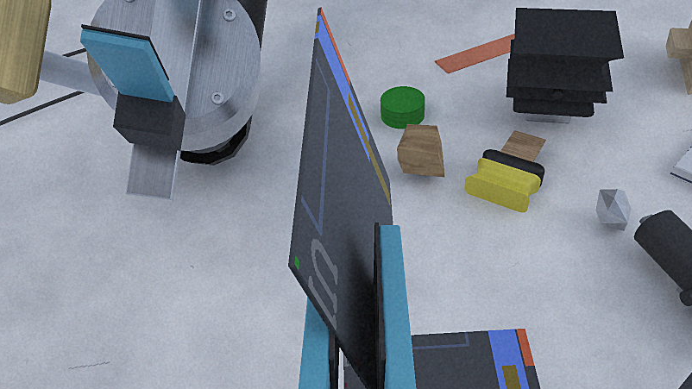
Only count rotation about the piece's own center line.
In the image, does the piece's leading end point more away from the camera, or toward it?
Away
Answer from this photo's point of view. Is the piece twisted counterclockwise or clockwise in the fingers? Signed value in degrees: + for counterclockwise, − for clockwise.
19.7
